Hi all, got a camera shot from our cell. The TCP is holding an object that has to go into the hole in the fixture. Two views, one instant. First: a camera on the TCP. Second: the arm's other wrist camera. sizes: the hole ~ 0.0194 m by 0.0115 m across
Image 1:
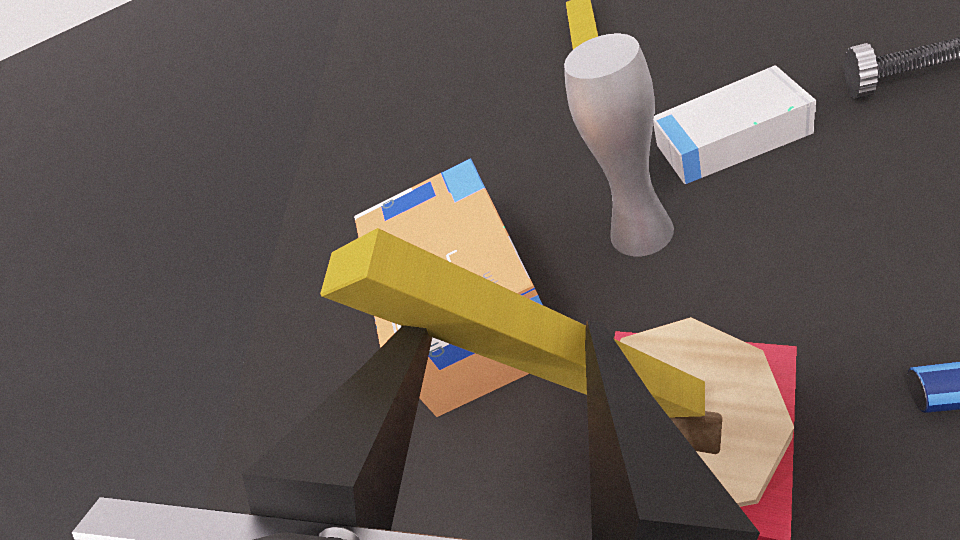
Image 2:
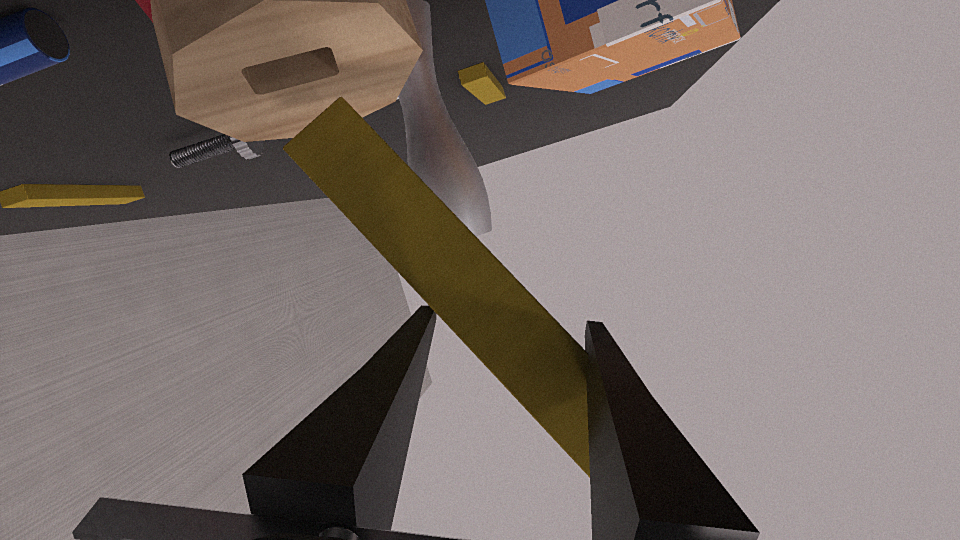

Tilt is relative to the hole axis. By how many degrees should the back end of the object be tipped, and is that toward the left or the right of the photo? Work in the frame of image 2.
25°, toward the left.
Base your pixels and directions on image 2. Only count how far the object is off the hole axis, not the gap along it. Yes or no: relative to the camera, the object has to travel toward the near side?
Yes
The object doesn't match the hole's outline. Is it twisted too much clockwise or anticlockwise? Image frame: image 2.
anticlockwise
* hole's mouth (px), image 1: [684, 428]
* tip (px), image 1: [676, 400]
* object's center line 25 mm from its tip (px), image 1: [619, 376]
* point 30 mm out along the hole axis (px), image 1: [669, 410]
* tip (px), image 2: [317, 128]
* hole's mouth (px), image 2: [292, 71]
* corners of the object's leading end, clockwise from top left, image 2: [281, 147], [340, 94], [350, 111], [295, 160]
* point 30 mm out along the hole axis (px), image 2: [328, 196]
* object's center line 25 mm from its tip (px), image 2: [391, 207]
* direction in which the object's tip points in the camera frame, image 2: [-0.69, -0.72, 0.09]
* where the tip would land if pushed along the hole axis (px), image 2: [303, 83]
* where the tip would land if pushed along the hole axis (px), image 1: [682, 407]
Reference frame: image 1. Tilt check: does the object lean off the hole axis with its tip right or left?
right
